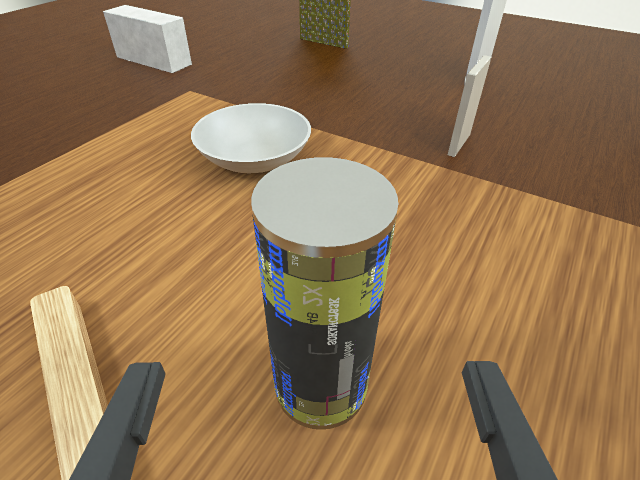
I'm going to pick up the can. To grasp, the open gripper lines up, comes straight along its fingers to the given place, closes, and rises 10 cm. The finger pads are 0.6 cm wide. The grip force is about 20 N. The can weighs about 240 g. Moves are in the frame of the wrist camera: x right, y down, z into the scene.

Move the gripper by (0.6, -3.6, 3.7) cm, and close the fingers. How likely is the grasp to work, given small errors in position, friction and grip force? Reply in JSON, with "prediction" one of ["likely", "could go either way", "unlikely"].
{"prediction": "could go either way"}

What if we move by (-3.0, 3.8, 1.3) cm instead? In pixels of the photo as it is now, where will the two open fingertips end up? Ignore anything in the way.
(84, 475) and (355, 473)

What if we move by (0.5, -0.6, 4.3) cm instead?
(218, 318) and (439, 318)

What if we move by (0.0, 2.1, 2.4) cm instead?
(190, 408) and (439, 407)

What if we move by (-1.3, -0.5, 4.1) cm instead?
(170, 322) and (393, 321)
